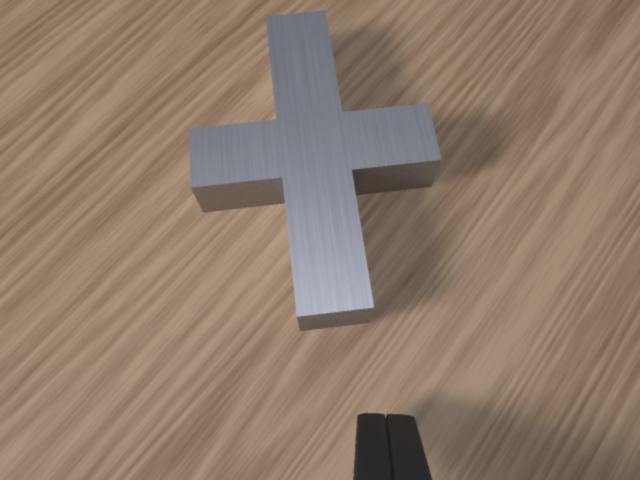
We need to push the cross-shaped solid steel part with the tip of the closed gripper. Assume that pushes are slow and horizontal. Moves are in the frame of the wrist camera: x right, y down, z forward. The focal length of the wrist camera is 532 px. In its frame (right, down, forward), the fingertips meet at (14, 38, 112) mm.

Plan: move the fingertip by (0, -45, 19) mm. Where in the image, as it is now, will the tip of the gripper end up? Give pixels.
(377, 215)

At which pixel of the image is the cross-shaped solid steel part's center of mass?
(313, 158)

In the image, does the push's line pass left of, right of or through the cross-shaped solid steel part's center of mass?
Right of it

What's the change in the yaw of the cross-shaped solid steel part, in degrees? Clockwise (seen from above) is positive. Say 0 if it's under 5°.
-11
